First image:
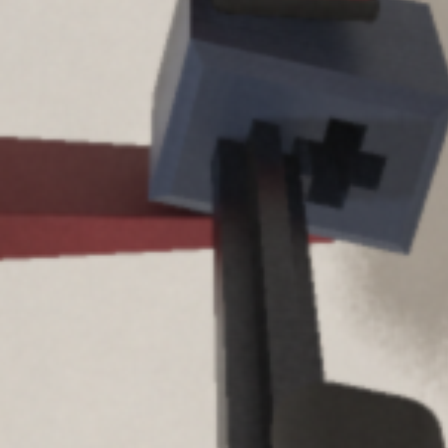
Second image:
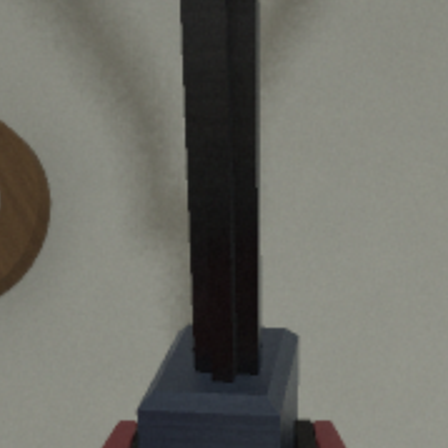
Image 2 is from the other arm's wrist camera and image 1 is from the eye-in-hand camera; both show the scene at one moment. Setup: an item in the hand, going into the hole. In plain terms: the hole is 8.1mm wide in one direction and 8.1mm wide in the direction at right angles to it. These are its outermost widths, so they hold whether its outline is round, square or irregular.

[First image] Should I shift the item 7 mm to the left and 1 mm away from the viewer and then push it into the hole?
Not yet. That move goes the wrong way. Shift the item 7 mm to the right and 1 mm away from the viewer. Then slide it straight in.
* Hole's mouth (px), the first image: [336, 164]
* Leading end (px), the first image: [255, 159]
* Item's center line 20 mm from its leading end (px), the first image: [262, 267]
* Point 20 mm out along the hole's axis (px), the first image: [353, 272]
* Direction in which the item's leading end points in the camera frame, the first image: [-0.02, -0.37, 0.93]
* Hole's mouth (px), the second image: [227, 347]
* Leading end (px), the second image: [228, 369]
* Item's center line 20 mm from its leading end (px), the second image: [224, 186]
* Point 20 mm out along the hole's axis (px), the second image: [223, 173]
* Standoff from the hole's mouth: 0 mm
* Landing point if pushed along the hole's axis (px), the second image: [228, 370]
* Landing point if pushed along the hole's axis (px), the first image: [255, 158]
